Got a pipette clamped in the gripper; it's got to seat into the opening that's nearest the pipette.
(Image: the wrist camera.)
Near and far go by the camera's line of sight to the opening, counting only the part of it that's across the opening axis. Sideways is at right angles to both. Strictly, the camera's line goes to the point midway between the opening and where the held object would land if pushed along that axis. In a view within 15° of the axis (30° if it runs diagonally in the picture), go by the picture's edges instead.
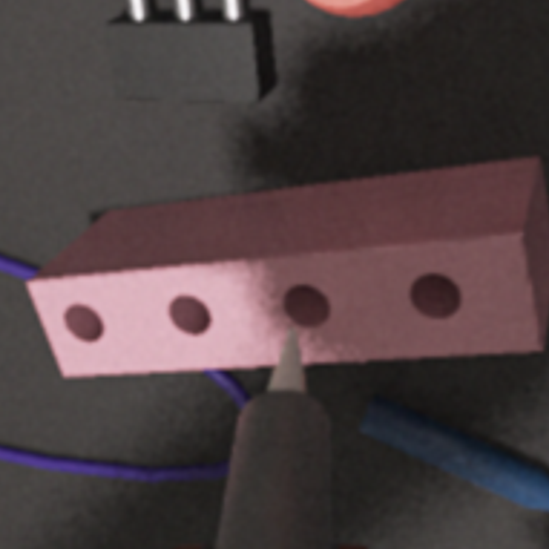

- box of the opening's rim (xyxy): [282, 284, 330, 327]
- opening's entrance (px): [306, 306]
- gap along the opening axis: 10 mm
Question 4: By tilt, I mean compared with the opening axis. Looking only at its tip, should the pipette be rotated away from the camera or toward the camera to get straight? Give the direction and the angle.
Toward the camera, 13°
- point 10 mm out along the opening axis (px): [291, 330]
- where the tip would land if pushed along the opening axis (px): [306, 308]
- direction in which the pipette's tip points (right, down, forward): [0.01, -0.33, 0.94]
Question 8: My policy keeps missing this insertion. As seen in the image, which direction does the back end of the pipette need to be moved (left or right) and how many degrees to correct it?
Left, 11 degrees
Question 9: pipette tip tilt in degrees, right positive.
-11
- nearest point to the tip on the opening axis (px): [292, 329]
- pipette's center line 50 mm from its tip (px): [280, 475]
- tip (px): [292, 331]
